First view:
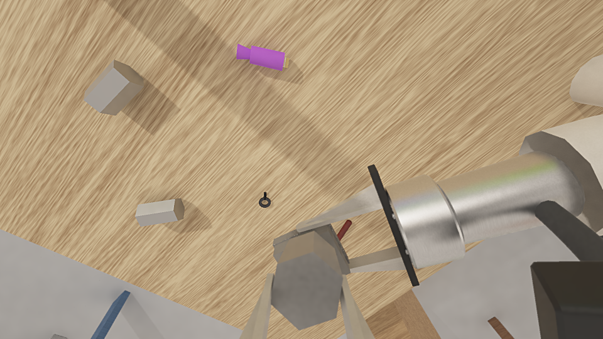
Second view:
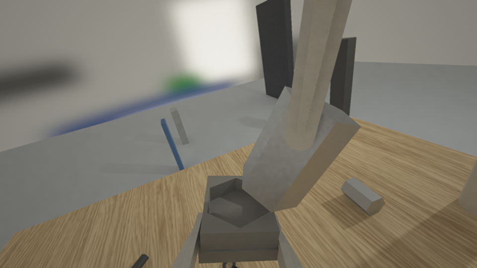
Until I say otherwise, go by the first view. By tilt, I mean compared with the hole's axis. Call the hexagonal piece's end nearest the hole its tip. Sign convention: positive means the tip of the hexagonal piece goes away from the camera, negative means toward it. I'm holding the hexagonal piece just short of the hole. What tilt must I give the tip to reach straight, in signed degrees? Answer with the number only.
-19

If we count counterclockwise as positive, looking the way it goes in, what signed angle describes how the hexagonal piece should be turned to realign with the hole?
7°

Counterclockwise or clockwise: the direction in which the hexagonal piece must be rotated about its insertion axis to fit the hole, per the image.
counterclockwise

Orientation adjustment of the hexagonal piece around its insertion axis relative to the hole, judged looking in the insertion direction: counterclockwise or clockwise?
counterclockwise

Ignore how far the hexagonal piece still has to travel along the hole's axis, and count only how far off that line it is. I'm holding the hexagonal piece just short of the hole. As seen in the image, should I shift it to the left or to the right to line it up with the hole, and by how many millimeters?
To the right, 1.9 mm

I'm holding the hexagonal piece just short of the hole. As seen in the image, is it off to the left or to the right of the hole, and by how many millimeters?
To the left, 1.9 mm

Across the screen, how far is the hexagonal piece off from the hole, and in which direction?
1.9 mm to the left

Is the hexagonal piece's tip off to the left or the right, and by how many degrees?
The right, 2°

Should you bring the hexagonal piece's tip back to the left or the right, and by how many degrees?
The left, 2°

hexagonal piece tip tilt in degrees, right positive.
2

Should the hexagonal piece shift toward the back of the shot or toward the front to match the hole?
Toward the back

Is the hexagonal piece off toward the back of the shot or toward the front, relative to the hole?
Toward the front
